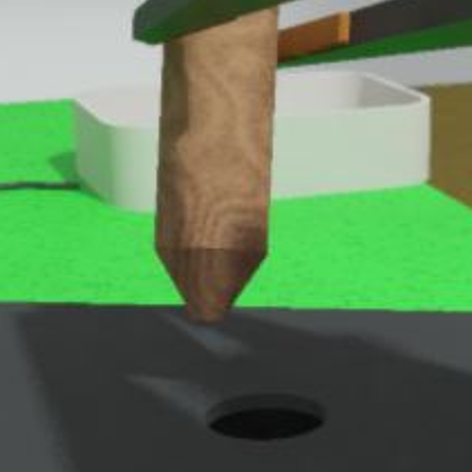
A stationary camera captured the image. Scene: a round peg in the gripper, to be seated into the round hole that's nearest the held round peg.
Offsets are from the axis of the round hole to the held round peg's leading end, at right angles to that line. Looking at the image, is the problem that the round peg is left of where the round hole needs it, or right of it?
It's left of it.

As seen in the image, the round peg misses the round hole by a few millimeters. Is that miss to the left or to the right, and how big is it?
To the left, 9 mm

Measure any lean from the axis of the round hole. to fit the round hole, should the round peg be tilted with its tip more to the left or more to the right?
right

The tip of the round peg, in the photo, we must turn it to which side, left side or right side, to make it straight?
right

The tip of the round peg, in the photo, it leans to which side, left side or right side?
left

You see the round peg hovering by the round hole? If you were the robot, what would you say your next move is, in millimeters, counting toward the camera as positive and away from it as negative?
+14 mm

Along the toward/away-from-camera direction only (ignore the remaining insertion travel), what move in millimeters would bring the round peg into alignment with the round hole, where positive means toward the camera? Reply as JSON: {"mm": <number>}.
{"mm": 14}

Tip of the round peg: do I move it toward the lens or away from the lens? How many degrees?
Away from the lens, 20°

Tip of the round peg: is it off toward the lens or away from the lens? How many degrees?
Toward the lens, 20°

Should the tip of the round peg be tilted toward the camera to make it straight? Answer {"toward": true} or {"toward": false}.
{"toward": false}
